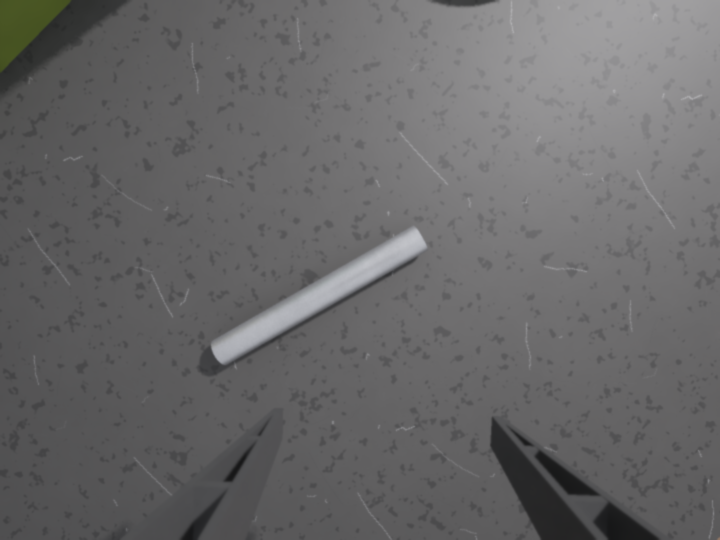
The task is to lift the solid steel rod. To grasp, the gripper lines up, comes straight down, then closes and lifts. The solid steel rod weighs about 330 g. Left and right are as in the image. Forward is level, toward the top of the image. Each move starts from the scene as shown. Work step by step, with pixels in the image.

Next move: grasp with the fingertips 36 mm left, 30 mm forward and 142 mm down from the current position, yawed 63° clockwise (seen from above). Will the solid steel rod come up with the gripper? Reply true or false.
Open fingertips: (298, 242) and (344, 338)
Their height above the table: 3 mm
Way in: clear.
The fingers overlap it by 16 mm from their tips.
Width at the pads: 19 mm
Once gripped, the pads press on it head-on.
Weight: about 330 g
Center of mass: (319, 295), 2 mm horizontally from the middle of where it's gripped
The pads can hold that.
Answer: true

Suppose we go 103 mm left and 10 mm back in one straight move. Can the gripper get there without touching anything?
Path of the gripper's tip: (386, 427) to (93, 452)
Height above the table: 145 mm to 145 mm
Nothing is in the way.
Answer: Yes

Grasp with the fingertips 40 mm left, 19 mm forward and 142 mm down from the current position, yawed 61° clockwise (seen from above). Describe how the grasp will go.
Open fingertips: (292, 259) and (341, 353)
Their height above the table: 4 mm
Way in: clear.
The fingers overlap it by 15 mm from their tips.
Width at the pads: 18 mm
Once gripped, the pads press on it head-on.
Weight: about 330 g
Center of mass: (319, 295), 6 mm horizontally from the middle of where it's gripped
The pads can hold that.
Answer: It's held firmly, and lifts cleanly.
